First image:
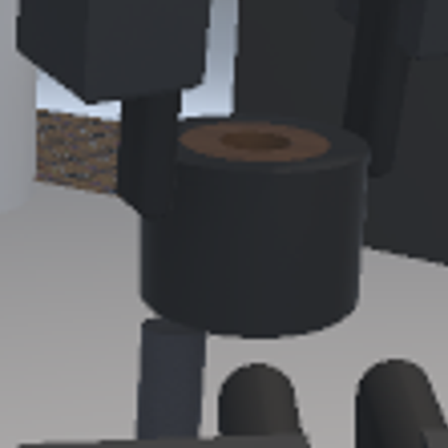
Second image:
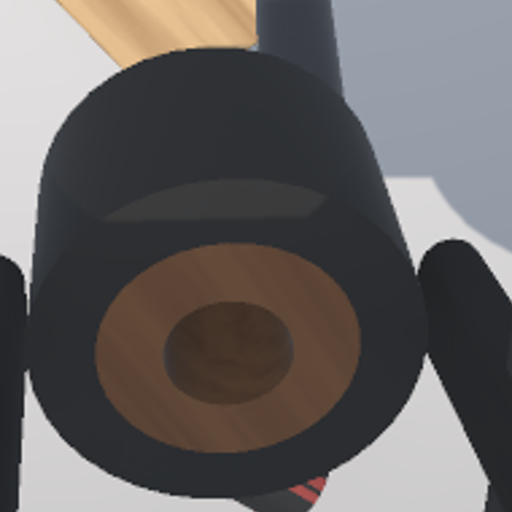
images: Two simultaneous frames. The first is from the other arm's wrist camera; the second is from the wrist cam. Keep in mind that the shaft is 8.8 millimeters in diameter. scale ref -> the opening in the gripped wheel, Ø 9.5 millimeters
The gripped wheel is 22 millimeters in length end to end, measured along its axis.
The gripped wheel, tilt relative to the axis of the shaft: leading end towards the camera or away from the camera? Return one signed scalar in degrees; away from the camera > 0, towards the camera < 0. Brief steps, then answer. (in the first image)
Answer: If it were straight, the gripped wheel would be seen about 75° from end-on
It's seen about 69° from end-on
Its rear end leans 75 - 69 = 6° towards the camera, so its leading end points away from the camera
Final answer: 6
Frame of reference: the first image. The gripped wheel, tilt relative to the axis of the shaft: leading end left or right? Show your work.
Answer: Leading end at (248, 298)
20 mm back along its center line: (254, 153)
If it were straight, that would be at (259, 150)
The difference has a component of 5.4 px left
At about 7.78 px/mm, that's 5.4 / 7.78 = 0.7 mm
Its rear end leans asin(0.7 / 20) = 2° that way, so its leading end points right
Final answer: Right
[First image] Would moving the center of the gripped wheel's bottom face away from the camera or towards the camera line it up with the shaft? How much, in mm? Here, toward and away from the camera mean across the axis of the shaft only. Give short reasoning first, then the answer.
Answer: The first image: leading end at (248, 298), shaft at (174, 326)
The second image: leading end at (209, 197), shaft at (309, 209)
Let g be the gap along the axis, d the offset away from the first image's camera, and s the offset to the right in the first image
s ≈ 9.6 mm
In the first image it looks 4.3 mm out along the axis: 0.96 g + 0.28 d - 0.01 s = 4.3
In the second image it looks -8.4 mm across the axis (right is positive): -0.65 d - 0.76 s = -8.4
Solving: g = 4.1 mm, d = 1.7 mm
Final answer: 1.7 mm towards
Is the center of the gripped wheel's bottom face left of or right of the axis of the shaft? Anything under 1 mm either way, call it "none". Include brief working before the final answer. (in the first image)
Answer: Leading end at (248, 298), shaft at (174, 326)
Gap along the axis ≈ 4.0 mm
Pushed straight on, it lands at (246, 327)
Its miss has a component of 71.7 px right
Scale that way ≈ 7.51 px/mm
Offset = 71.7 / 7.51 = 9.5 mm
Final answer: Right
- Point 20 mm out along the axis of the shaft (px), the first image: (183, 178)
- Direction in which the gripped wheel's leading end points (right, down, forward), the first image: [-0.02, 0.89, 0.46]
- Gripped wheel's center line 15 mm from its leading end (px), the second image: (222, 300)
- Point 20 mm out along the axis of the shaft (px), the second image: (318, 360)
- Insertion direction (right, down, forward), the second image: [0.10, -0.65, 0.75]
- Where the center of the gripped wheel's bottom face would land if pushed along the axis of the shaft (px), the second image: (210, 171)
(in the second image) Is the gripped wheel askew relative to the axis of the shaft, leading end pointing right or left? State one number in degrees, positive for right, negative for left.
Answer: -5
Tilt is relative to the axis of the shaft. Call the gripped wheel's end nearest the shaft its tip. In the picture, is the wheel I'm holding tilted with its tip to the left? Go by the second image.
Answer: Yes
